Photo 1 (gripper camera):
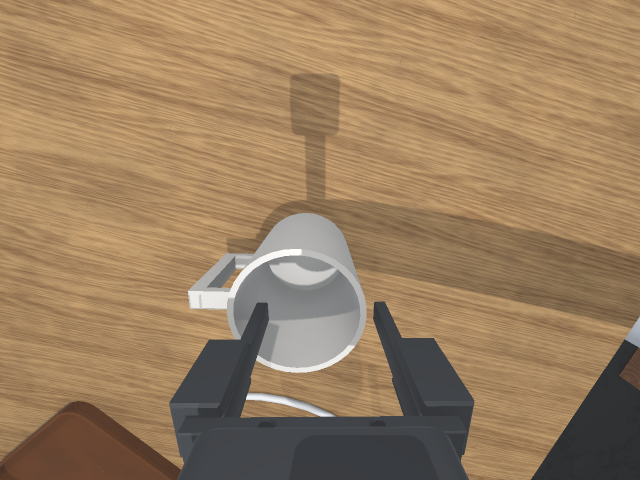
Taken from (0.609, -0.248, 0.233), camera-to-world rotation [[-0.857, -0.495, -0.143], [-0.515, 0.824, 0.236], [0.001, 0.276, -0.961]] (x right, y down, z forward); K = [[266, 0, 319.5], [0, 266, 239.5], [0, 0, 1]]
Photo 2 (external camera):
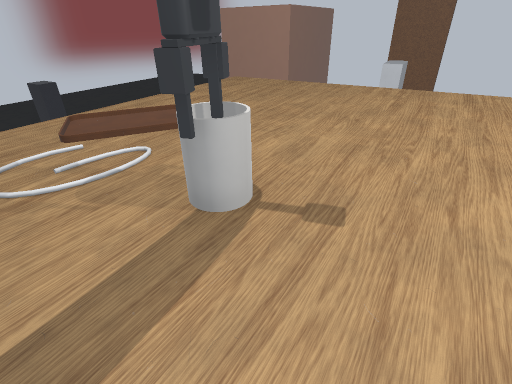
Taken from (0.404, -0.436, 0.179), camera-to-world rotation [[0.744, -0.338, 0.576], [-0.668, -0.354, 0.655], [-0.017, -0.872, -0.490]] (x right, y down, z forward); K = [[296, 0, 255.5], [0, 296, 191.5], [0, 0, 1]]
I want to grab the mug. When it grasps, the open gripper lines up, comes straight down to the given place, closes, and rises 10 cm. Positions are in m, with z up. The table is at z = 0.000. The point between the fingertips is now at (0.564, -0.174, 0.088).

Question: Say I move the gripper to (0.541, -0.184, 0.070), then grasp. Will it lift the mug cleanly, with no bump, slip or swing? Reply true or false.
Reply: true

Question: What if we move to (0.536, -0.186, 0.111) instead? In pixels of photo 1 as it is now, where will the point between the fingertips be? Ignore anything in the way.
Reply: (377, 340)

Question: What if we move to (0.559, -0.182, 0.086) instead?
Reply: (334, 301)

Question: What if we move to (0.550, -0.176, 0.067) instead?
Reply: (339, 300)

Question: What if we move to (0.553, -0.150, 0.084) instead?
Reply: (316, 342)
